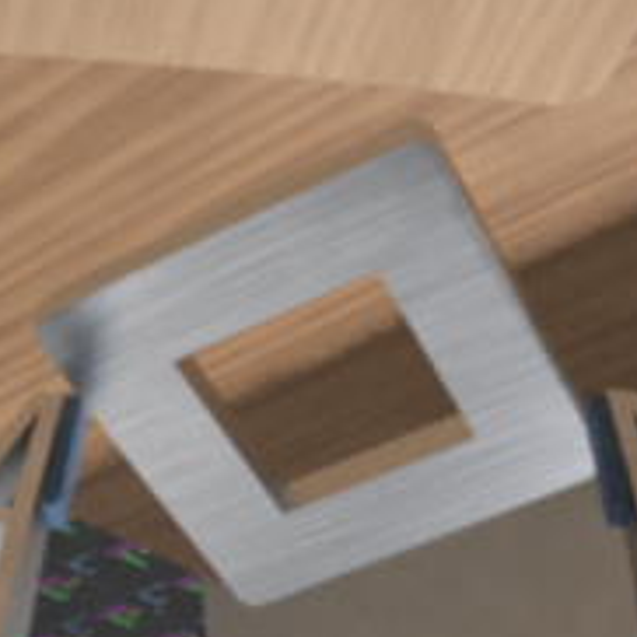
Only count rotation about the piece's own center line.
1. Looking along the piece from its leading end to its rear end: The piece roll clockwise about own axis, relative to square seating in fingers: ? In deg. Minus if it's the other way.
28

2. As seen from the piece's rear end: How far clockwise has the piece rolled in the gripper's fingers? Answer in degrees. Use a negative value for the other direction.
-28
